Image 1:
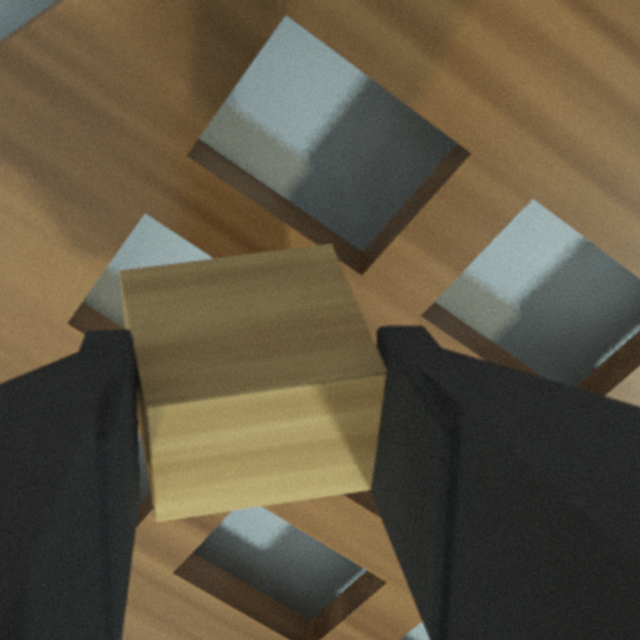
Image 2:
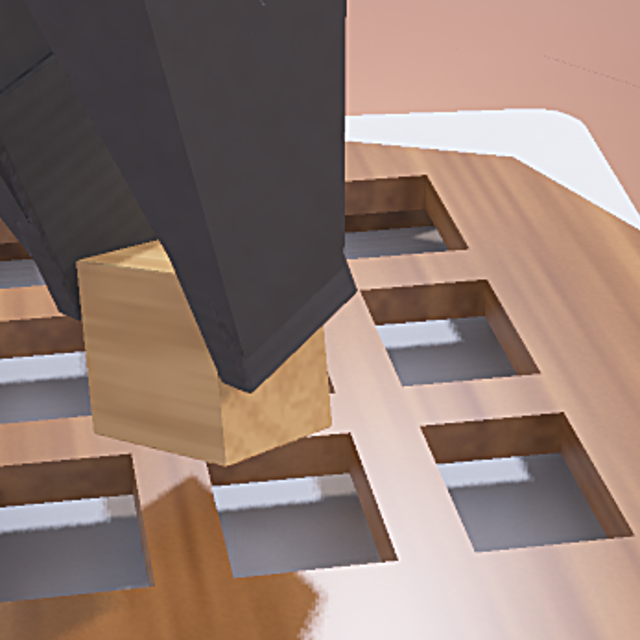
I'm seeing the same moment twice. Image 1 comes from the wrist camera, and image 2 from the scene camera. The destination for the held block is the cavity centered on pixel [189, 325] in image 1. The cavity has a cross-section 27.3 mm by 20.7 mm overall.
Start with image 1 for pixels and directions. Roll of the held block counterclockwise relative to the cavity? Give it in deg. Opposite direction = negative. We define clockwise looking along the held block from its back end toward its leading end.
+36
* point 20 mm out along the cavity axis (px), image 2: (296, 371)
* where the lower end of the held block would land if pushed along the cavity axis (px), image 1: (237, 269)
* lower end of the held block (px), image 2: (211, 430)
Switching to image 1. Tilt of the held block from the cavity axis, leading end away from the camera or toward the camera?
toward
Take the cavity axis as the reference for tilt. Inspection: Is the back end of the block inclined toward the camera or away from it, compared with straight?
The back end is inclined 6° away from the camera.
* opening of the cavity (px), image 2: (295, 500)
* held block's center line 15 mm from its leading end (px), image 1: (252, 401)
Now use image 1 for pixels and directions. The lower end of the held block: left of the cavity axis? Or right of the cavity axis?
right
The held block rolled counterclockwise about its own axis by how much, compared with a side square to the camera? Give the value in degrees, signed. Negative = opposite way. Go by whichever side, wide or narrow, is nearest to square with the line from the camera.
-12
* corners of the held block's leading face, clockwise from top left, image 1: (119, 269), (331, 242), (323, 358), (131, 384)
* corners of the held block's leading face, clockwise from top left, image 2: (93, 434), (198, 398), (332, 427), (226, 467)
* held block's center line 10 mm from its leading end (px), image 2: (204, 354)
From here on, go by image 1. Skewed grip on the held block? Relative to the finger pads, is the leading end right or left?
left
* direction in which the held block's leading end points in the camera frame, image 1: [-0.17, -0.69, 0.70]
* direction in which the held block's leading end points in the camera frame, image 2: [0.09, 0.99, 0.10]
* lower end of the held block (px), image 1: (227, 316)
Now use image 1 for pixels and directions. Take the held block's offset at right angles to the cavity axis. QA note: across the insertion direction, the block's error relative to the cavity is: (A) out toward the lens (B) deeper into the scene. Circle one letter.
A
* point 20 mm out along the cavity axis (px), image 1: (167, 409)
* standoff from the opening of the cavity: 12.0 mm
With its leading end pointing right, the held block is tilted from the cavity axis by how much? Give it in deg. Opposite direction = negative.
-18
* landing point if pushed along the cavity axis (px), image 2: (212, 507)
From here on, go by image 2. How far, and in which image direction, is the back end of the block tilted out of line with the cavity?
5° to the left
